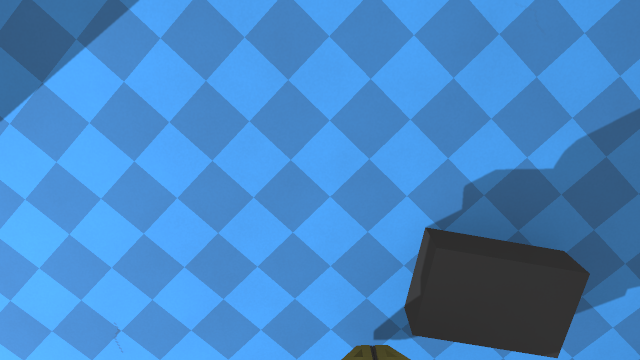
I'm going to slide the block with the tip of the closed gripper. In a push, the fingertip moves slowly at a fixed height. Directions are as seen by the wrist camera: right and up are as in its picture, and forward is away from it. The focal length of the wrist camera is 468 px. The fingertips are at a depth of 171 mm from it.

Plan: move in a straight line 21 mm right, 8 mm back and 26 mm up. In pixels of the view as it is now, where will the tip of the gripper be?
[435, 282]

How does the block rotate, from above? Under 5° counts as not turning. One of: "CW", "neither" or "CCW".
CW

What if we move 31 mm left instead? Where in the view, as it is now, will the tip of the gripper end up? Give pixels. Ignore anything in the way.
[286, 349]
